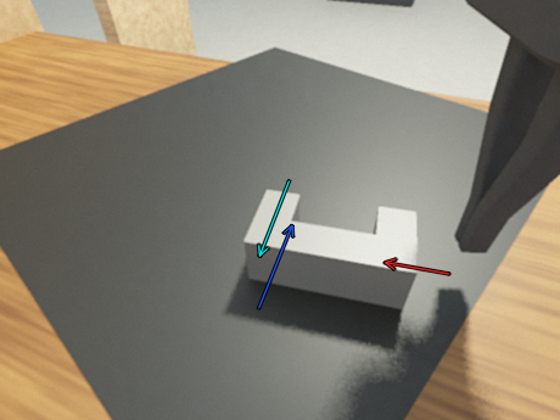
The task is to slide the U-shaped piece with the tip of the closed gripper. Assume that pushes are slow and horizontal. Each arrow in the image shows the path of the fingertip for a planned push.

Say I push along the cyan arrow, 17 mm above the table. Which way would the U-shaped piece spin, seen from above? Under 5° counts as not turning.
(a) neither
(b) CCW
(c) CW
b
